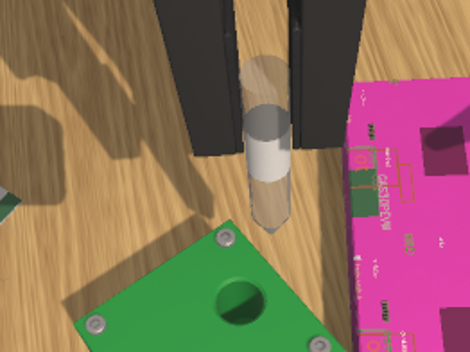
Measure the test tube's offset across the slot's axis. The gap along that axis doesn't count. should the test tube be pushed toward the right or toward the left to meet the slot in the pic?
toward the left
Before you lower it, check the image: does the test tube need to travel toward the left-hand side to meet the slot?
Yes
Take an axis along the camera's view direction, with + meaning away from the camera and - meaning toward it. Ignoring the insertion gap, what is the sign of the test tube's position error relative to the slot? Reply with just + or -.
+
